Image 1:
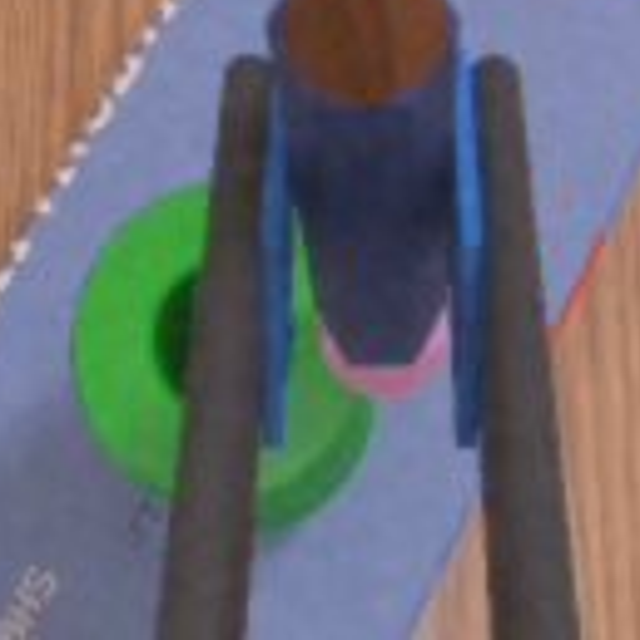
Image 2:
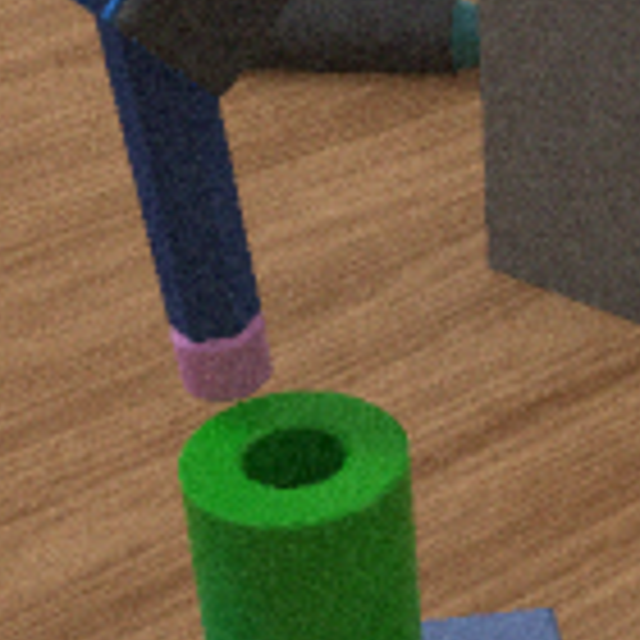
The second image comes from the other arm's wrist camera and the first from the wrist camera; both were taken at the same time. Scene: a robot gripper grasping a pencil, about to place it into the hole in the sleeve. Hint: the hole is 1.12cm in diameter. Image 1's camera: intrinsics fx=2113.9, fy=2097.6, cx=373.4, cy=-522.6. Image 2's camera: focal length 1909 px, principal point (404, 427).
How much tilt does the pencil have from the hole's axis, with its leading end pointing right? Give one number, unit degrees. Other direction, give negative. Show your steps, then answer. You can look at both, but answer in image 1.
Leading end at (382, 331)
50 mm back along its center line: (370, 144)
If it were straight, that would be at (383, 220)
The difference has a component of 13.4 px left
At about 16.89 px/mm, that's 13.4 / 16.89 = 0.8 mm
Its top leans asin(0.8 / 50) = 1° that way, so its leading end points right
So: 1
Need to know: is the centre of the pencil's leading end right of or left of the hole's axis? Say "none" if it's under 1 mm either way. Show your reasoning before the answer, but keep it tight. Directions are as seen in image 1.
Leading end at (382, 331), hole at (222, 335)
Gap along the axis ≈ 2.7 mm
Pushed straight in, it lands at (381, 335)
Its miss has a component of 159.8 px right
Scale that way ≈ 12.43 px/mm
Offset = 159.8 / 12.43 = 12.9 mm
So: right
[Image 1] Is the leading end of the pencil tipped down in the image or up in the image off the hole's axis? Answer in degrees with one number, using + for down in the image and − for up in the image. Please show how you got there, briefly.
Leading end at (382, 331)
50 mm back along its center line: (370, 144)
If it were straight, that would be at (383, 220)
The difference has a component of 75.7 px up in the image
At about 17.38 px/mm, that's 75.7 / 17.38 = 4.4 mm
Its top leans asin(4.4 / 50) = 5° that way, so its leading end points down in the image
So: 5
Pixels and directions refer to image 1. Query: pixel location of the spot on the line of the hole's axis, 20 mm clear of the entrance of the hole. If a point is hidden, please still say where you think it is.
(204, 299)
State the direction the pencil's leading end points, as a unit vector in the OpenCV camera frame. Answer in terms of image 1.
[0.02, 0.56, 0.83]
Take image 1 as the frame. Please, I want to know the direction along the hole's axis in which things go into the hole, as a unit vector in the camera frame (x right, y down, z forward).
[0.00, 0.49, 0.87]
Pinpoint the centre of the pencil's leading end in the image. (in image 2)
(229, 379)
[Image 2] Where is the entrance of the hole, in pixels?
(293, 453)
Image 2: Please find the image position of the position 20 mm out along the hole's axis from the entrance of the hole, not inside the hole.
(275, 290)
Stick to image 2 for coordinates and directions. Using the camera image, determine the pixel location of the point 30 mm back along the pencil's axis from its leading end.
(176, 142)
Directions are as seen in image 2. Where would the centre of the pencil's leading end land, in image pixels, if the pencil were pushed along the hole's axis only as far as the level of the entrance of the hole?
(231, 399)
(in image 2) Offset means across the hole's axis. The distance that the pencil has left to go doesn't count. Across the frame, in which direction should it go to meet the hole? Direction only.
right
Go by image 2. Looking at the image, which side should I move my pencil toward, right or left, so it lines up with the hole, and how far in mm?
Right, 5.9 mm
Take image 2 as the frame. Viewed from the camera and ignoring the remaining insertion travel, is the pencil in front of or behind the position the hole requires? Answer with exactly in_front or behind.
behind
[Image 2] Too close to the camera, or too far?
Too far.
